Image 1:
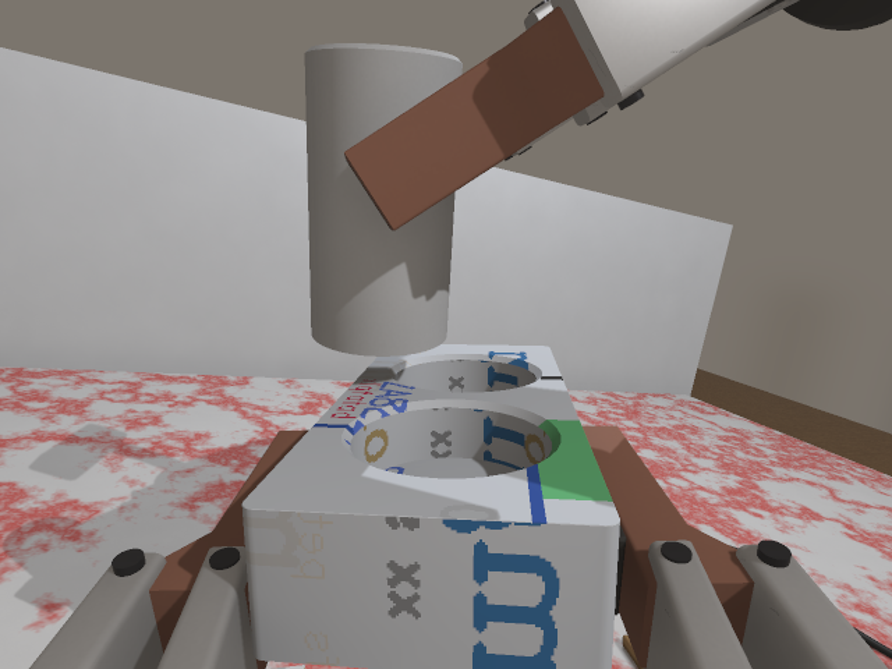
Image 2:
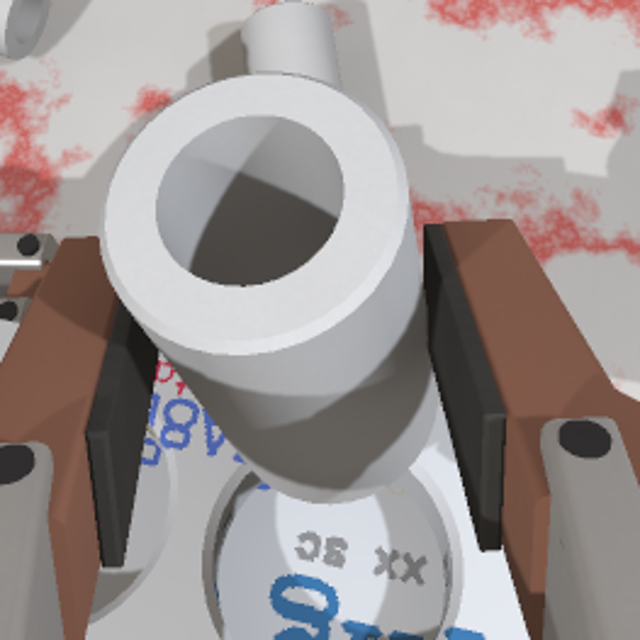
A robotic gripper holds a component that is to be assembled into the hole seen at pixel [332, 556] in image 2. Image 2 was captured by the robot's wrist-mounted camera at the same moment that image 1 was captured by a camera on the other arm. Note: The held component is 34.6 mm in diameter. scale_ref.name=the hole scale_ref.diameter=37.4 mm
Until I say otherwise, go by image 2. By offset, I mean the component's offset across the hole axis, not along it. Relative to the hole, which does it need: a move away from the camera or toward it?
toward
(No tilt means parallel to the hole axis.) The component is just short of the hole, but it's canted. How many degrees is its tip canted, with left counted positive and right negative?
-8°
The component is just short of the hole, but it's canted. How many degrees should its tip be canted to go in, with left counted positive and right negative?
+8°
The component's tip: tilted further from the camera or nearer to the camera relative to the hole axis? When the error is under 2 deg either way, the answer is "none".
Further
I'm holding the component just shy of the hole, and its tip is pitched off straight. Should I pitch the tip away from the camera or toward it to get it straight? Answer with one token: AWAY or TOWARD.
TOWARD
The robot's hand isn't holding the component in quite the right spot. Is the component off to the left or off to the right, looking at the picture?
It's off to the left.
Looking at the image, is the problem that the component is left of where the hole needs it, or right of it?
It's left of it.
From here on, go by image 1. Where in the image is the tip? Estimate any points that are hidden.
(380, 331)
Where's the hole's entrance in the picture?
(465, 370)
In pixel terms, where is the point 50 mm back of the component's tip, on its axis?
(383, 126)
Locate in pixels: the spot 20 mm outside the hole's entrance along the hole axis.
(465, 295)
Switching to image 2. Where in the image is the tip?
(329, 388)
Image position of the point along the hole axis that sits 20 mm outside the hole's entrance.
(334, 522)
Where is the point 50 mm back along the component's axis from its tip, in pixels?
(273, 254)
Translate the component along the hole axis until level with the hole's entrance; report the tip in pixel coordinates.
(329, 412)
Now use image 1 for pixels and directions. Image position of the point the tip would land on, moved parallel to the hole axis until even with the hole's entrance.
(381, 373)
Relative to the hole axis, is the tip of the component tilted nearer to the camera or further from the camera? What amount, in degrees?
Further, 8 deg
